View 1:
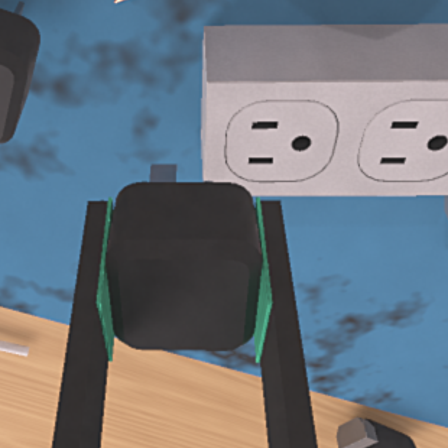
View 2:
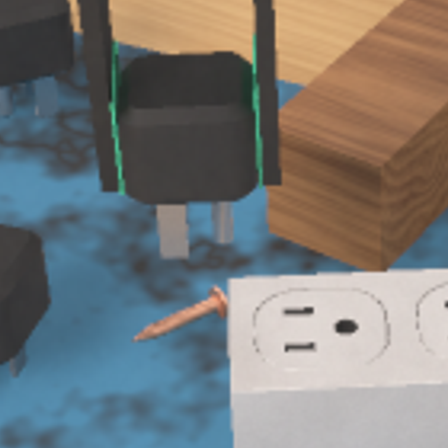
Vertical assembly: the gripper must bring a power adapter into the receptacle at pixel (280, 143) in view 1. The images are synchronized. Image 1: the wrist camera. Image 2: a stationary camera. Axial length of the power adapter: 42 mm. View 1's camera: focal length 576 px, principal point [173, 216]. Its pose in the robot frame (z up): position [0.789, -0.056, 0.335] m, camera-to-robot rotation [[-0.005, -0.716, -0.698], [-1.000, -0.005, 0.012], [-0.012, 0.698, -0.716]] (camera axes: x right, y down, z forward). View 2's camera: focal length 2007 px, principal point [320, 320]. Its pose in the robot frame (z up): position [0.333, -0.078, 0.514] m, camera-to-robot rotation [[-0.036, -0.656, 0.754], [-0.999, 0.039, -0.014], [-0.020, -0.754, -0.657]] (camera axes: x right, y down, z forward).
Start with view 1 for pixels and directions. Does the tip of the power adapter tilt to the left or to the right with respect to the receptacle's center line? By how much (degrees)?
Left, 0.5°
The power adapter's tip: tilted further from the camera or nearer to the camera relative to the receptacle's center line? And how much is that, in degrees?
Further, 6.8°
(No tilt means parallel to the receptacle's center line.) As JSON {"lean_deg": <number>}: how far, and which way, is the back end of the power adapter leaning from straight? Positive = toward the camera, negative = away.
{"lean_deg": 6.8}
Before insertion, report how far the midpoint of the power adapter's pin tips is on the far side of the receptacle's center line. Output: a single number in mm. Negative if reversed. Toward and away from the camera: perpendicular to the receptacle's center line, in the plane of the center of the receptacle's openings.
-9
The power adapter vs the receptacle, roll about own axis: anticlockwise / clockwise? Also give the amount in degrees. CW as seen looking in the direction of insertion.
0.0°
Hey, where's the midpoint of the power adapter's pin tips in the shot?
[184, 187]
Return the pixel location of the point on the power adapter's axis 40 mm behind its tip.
[183, 302]
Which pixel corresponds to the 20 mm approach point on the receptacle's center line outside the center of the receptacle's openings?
[289, 190]
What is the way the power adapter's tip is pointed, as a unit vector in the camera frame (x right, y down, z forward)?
[0.02, -0.61, 0.79]
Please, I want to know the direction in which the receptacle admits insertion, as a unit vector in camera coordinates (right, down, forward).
[0.01, -0.70, 0.72]
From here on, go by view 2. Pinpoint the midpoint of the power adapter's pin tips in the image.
[198, 241]
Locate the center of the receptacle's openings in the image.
[321, 328]
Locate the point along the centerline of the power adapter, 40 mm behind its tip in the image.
[185, 85]
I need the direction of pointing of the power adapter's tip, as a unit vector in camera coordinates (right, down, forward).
[0.03, 0.83, 0.56]
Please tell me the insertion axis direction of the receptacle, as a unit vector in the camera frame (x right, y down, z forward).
[0.02, 0.75, 0.66]
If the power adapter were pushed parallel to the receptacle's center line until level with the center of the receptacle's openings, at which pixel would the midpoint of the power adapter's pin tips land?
[204, 320]
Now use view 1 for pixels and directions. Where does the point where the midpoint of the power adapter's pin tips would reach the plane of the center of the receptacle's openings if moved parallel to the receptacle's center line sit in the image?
[184, 130]
